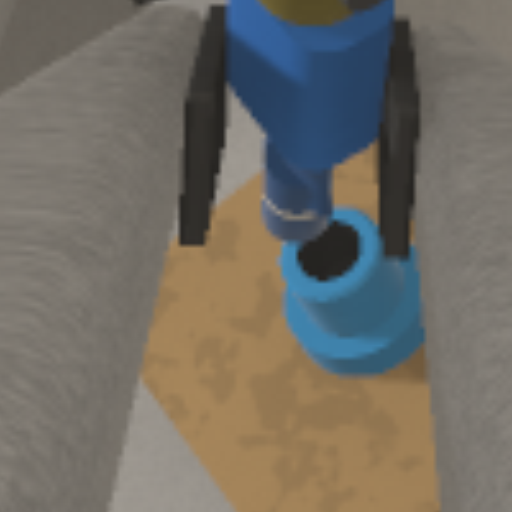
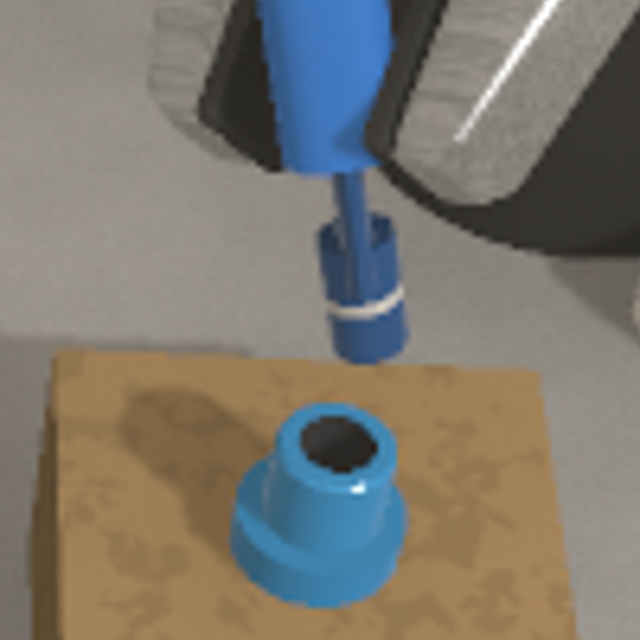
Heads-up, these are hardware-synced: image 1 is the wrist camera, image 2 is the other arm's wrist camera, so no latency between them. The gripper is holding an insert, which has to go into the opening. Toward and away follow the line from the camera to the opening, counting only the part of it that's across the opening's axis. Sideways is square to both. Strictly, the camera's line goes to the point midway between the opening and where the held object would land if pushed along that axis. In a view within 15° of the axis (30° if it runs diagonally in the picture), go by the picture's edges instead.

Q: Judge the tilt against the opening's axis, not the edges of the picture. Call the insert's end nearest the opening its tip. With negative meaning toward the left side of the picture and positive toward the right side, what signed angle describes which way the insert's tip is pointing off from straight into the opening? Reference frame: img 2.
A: +19°
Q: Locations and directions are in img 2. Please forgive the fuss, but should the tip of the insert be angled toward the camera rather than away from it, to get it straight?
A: No
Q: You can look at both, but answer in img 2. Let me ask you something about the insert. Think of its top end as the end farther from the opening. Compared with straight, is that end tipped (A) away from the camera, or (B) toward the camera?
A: A
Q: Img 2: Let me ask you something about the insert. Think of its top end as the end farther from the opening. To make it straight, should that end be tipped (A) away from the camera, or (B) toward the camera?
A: B
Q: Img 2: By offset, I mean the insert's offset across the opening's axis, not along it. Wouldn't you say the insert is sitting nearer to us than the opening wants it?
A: No
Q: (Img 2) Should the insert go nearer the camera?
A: Yes
